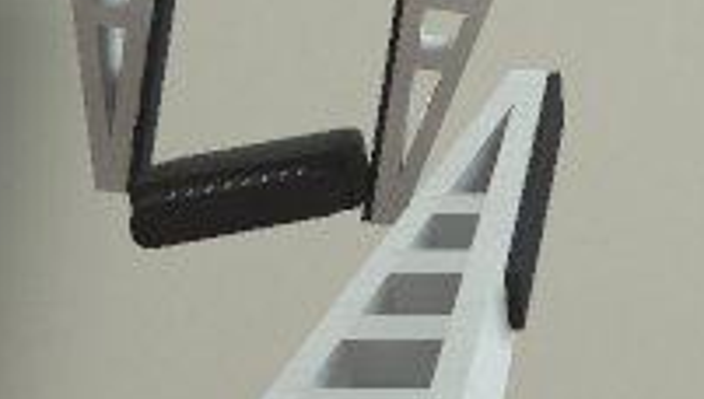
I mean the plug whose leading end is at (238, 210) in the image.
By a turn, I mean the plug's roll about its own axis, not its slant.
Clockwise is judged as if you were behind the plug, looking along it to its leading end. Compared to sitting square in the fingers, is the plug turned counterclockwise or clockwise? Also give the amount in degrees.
18 deg clockwise

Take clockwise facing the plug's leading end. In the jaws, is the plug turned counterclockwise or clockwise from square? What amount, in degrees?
18 deg counterclockwise

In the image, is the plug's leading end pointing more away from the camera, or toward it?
toward
